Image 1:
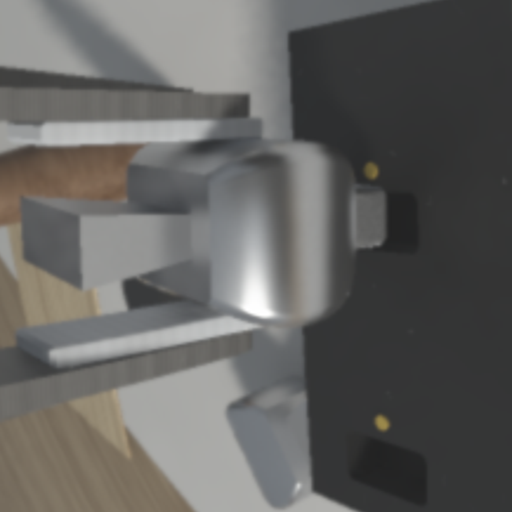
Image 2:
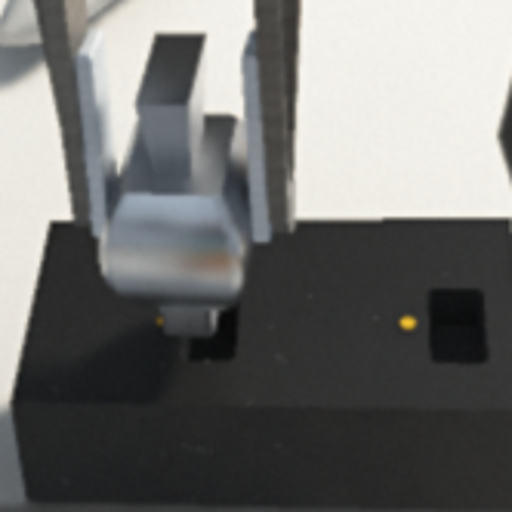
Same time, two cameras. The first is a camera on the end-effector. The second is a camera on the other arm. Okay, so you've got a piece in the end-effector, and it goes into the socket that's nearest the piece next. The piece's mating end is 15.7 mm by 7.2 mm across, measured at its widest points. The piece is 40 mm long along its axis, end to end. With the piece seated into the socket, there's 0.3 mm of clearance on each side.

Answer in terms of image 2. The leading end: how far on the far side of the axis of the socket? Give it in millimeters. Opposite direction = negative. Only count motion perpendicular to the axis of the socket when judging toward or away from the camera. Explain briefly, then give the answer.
Image 2: leading end at [195, 302], socket at [211, 323]
Image 1: leading end at [346, 209], socket at [374, 221]
Let g be the gap along the axis, d the offset away from image 2's camera, and s the offset to the right in image 2
s ≈ -1.9 mm
In image 2 it looks 3.1 mm out along the axis: 0.77 g + 0.64 d = 3.1
In image 1 it looks 3.4 mm out along the axis: 0.75 g - 0.66 d = 3.4
Solving: g = 4.3 mm, d = -0.3 mm
Answer: -0.3
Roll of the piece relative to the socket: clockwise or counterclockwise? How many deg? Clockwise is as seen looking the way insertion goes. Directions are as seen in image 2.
4° clockwise
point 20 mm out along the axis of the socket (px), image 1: [246, 237]
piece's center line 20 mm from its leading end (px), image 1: [212, 224]
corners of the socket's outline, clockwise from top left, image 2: [188, 287], [241, 287], [235, 361], [179, 360]
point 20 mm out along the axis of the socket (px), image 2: [200, 211]
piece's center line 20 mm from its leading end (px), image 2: [183, 189]
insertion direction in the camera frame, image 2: [0.15, 0.86, 0.49]
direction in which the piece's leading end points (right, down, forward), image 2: [0.15, 0.86, 0.49]
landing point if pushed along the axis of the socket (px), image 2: [197, 325]
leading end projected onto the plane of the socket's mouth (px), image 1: [371, 206]
